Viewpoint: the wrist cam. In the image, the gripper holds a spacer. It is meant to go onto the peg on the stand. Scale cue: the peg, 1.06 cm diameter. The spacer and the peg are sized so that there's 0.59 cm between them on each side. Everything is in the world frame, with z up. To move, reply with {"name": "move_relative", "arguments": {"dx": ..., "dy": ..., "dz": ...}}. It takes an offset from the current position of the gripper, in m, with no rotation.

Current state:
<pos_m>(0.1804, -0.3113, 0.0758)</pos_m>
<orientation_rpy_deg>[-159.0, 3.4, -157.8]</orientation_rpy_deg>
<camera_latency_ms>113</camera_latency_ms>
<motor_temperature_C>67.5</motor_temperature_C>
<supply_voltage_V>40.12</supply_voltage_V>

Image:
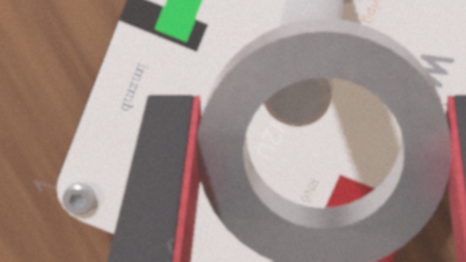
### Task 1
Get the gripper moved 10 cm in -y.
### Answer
{"name": "move_relative", "arguments": {"dx": 0.0000, "dy": -0.1000, "dz": 0.0000}}
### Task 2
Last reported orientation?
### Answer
[-159.0, 3.4, -157.8]
